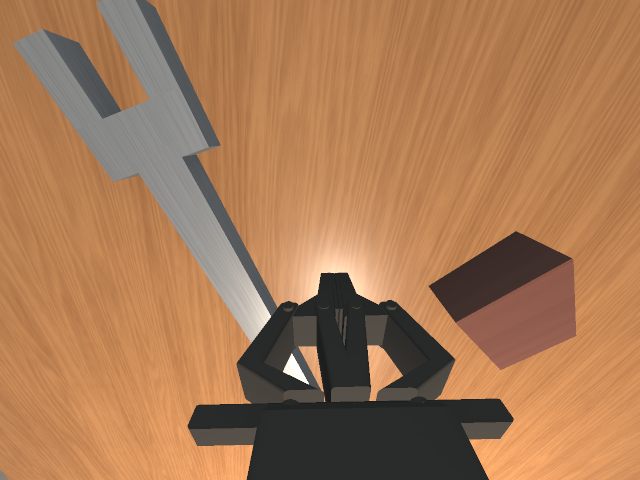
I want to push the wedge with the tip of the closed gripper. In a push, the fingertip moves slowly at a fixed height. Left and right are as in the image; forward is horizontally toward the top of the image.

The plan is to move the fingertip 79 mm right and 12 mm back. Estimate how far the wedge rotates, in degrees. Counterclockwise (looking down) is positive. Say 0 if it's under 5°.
0

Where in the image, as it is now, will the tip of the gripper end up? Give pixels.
(465, 300)
